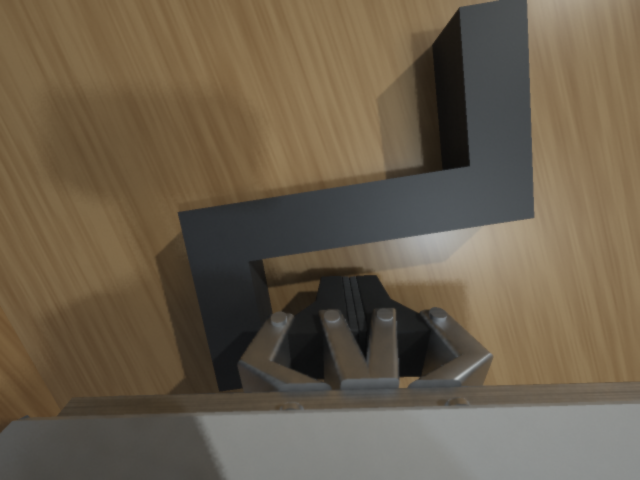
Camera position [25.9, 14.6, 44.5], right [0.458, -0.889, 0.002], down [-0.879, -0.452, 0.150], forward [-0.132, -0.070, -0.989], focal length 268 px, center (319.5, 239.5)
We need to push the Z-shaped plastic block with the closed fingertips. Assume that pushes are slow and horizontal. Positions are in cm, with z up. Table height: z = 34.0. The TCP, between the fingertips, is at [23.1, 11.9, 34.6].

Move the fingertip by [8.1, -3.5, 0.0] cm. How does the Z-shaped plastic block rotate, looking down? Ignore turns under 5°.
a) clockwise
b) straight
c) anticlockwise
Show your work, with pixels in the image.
The push goes from [348, 296] to [542, 146].
In the image, it goes mostly right.
The center of mass is at [352, 213].
The push's line passes below the center of mass.
Pushing right, below the center of mass, turns it counterclockwise.
Answer: c

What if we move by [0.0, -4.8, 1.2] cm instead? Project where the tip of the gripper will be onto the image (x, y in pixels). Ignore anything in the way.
[471, 368]

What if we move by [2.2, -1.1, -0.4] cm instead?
[399, 257]
